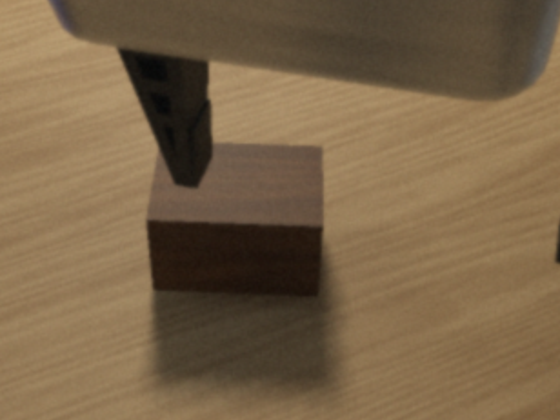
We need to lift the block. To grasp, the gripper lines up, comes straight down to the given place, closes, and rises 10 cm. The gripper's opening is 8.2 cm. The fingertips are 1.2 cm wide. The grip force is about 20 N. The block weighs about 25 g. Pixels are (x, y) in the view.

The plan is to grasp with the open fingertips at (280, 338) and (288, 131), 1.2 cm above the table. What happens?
It's held firmly, and lifts cleanly.
